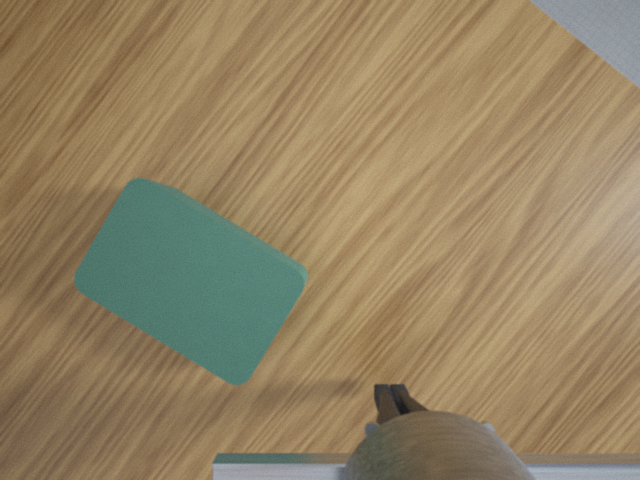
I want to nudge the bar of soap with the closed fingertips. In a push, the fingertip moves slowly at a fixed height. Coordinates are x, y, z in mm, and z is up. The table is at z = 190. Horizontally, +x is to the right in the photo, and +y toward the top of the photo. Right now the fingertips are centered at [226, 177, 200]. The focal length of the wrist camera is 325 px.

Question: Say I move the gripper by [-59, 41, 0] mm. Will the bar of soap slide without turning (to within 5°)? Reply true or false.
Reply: true
